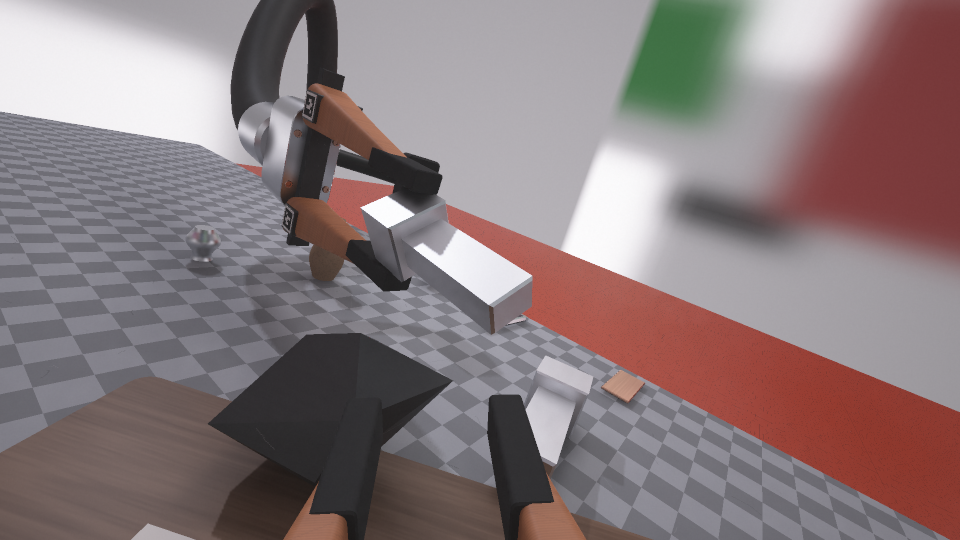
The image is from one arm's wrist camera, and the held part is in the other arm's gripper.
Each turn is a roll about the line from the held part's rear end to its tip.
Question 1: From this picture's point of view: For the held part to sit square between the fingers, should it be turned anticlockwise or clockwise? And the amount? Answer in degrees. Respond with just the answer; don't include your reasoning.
Clockwise, 31 deg
